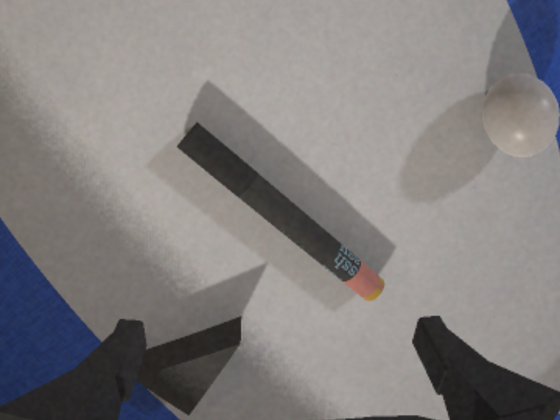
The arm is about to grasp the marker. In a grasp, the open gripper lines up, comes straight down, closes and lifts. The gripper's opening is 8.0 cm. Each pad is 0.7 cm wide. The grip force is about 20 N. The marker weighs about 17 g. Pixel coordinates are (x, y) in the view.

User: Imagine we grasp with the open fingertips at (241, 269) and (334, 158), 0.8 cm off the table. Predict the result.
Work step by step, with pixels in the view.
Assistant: Way in: clear.
The fingers overlap it by 0.9 cm from their tips.
Width at the pads: 1.6 cm
Once gripped, the pads press on it head-on.
Weight: about 17 g
Center of mass: (289, 219), 0.2 cm horizontally from the middle of where it's gripped
The pads can hold that.
Answer: It's held firmly, and lifts cleanly.
